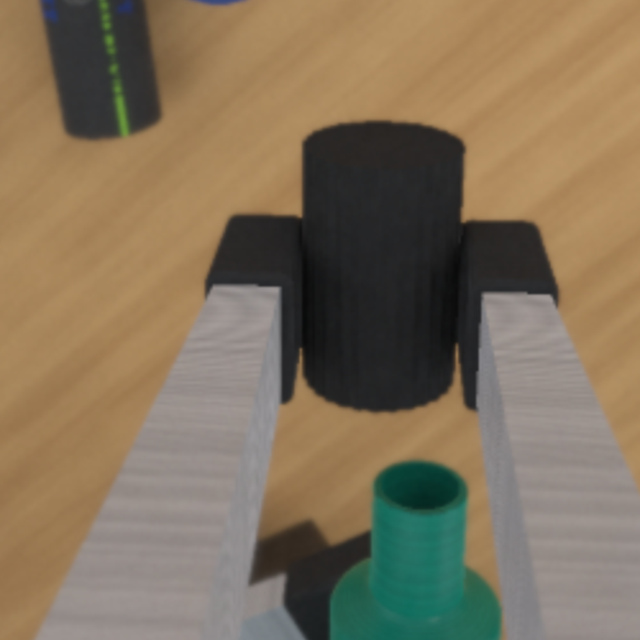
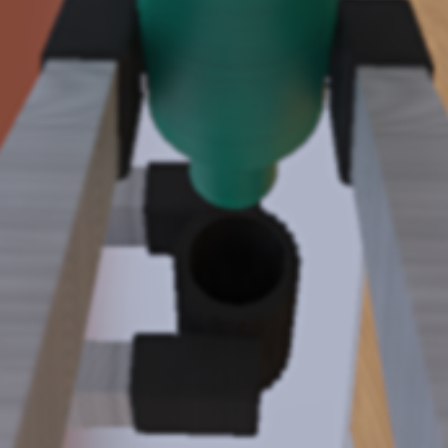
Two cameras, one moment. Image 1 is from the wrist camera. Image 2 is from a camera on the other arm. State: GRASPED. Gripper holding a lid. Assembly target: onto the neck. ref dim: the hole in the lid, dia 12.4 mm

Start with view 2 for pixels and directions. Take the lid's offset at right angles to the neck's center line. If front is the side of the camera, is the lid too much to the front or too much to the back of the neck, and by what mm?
Too much to the front, 4.9 mm.

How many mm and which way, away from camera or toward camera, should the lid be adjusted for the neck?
4.9 mm away from the camera.
